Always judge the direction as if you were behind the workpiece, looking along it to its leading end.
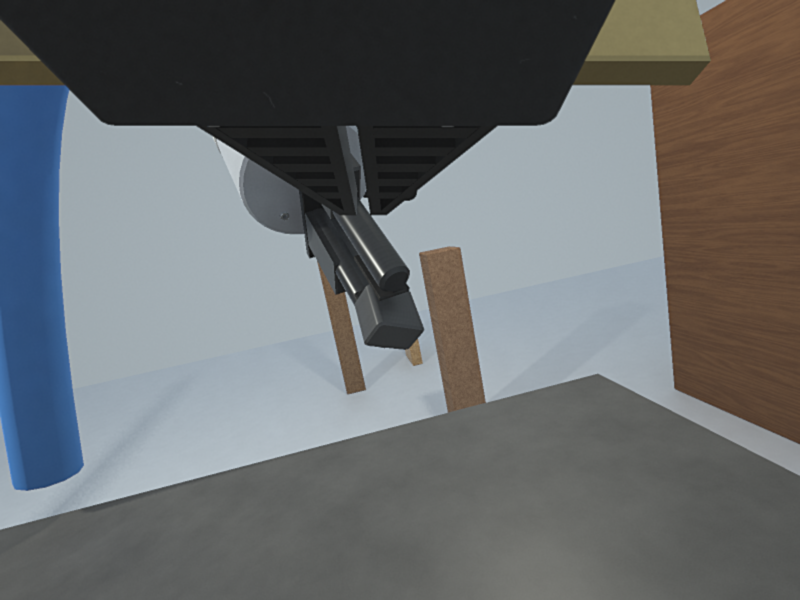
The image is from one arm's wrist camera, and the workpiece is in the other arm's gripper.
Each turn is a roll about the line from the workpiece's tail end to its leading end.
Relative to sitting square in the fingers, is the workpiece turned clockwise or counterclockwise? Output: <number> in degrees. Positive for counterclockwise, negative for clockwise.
26
